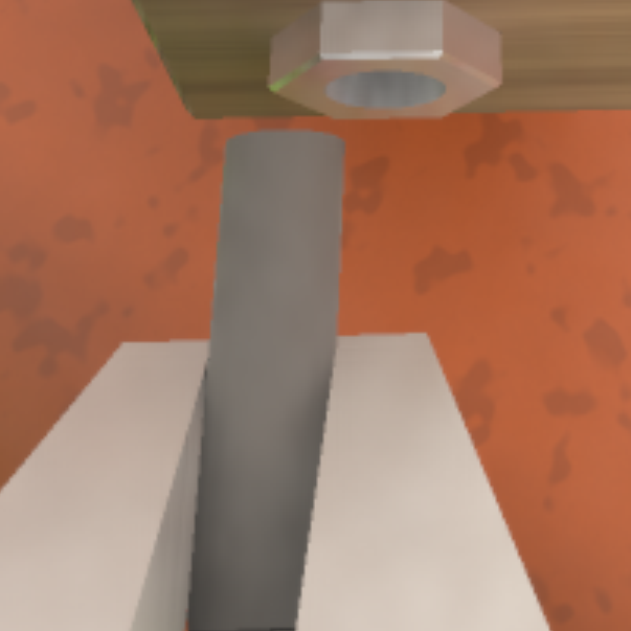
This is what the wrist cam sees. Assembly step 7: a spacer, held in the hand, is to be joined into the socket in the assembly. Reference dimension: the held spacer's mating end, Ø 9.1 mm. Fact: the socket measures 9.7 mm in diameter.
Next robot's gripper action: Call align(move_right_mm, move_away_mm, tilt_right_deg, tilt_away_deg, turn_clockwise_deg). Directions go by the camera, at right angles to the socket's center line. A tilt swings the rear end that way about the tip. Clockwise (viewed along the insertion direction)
align(7.5, 0.7, 0, -3, 0)
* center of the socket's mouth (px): (385, 90)
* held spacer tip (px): (285, 143)
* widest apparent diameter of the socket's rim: 121 px
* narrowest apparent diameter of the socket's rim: 37 px
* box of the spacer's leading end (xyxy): [225, 129, 344, 156]
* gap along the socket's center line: 4.3 mm
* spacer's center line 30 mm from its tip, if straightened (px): (253, 617)
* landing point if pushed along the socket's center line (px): (289, 87)
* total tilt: 3°
